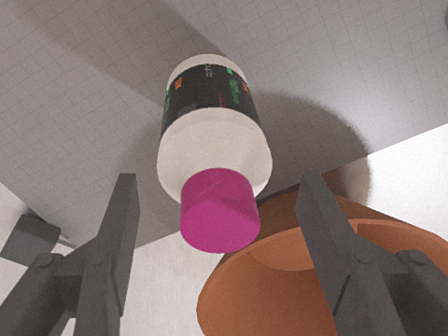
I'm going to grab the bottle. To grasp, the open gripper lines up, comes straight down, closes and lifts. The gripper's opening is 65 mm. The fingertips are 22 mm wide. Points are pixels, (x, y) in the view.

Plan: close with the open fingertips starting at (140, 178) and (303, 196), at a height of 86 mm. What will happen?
It's held firmly, and lifts cleanly.
